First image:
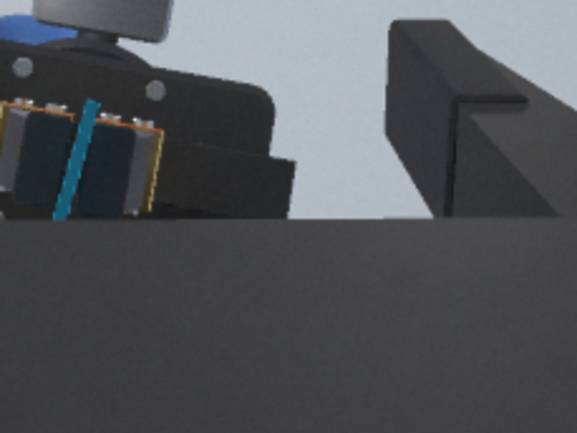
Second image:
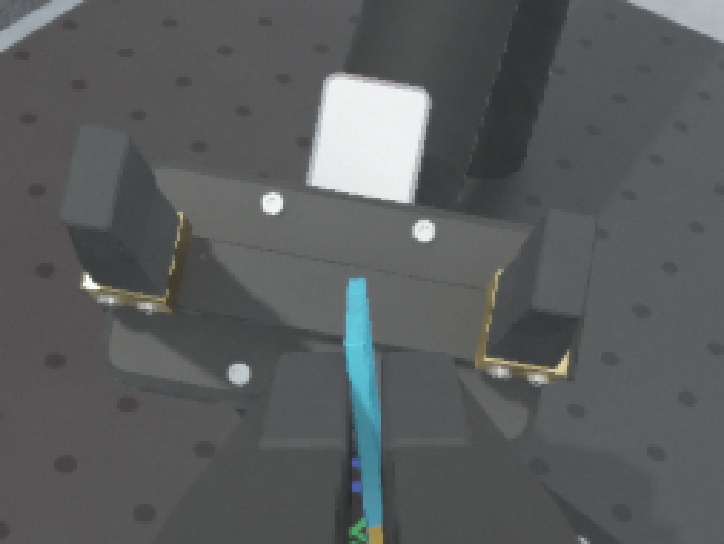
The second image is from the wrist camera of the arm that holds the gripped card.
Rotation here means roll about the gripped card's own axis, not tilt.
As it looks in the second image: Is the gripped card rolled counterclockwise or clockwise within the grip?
counterclockwise

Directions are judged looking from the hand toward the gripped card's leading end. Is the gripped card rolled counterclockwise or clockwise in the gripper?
counterclockwise

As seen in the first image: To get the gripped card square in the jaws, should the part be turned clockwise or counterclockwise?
counterclockwise
